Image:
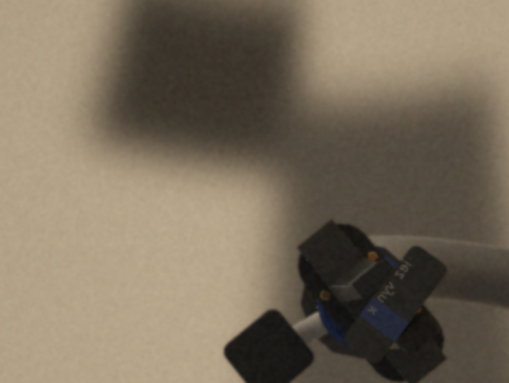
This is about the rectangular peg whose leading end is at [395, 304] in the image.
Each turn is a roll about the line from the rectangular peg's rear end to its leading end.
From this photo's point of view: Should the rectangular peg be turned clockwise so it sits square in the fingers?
yes
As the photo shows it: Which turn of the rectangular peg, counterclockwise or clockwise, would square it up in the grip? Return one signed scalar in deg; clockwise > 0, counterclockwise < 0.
14
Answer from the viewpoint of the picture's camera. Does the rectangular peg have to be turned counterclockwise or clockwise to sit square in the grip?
clockwise
